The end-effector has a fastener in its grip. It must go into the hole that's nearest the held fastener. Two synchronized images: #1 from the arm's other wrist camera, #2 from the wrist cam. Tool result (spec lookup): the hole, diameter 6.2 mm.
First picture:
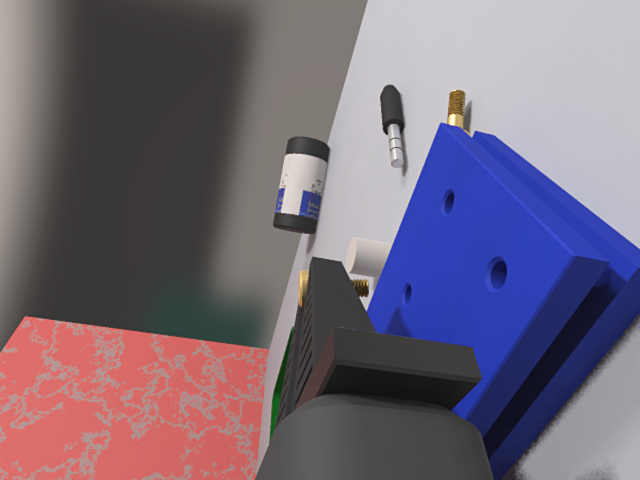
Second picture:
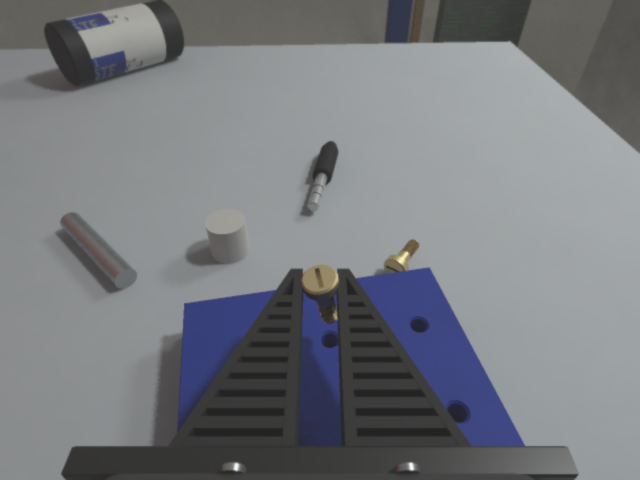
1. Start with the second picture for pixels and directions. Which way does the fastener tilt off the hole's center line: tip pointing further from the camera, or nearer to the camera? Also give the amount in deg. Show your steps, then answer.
Tip at (330, 316)
20 mm back along its center line: (319, 280)
If it were straight, that would be at (331, 276)
The difference has a component of 3.9 px nearer to the camera
At about 2.44 px/mm, that's 3.9 / 2.44 = 1.6 mm
Its tail end leans asin(1.6 / 20) = 5° that way, so its tip points further from the camera
Answer: 5 deg further
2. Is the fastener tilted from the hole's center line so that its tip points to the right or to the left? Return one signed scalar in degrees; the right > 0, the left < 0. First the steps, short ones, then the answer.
Tip at (330, 316)
20 mm back along its center line: (319, 280)
If it were straight, that would be at (331, 276)
The difference has a component of 11.1 px to the left
At about 3.28 px/mm, that's 11.1 / 3.28 = 3.4 mm
Its tail end leans asin(3.4 / 20) = 10° that way, so its tip points to the right
Answer: 10
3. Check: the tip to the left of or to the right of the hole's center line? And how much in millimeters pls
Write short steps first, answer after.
Tip at (330, 316), hole at (329, 339)
Gap along the axis ≈ 13.2 mm
Pushed straight in, it lands at (329, 339)
Its miss has a component of 0.0 px to the left
Scale that way ≈ 2.79 px/mm
Offset = 0.0 / 2.79 = 0.0 mm
Answer: 0.0 mm
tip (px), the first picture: (367, 288)
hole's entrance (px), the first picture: (406, 294)
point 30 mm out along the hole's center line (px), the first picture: (315, 279)
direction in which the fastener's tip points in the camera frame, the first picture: [1.00, 0.00, 0.10]
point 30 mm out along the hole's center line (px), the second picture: (331, 283)
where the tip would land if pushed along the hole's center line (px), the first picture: (406, 294)
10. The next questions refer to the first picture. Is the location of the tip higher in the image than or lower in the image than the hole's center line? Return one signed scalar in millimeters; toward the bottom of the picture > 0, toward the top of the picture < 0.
0.0
